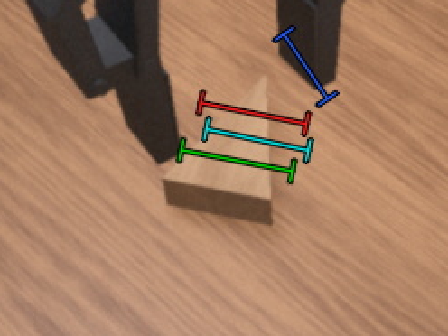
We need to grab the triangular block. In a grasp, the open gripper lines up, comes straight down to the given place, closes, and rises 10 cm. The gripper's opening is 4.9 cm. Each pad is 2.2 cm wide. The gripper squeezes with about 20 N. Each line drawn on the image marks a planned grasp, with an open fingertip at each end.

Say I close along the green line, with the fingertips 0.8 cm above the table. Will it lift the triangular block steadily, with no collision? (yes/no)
yes
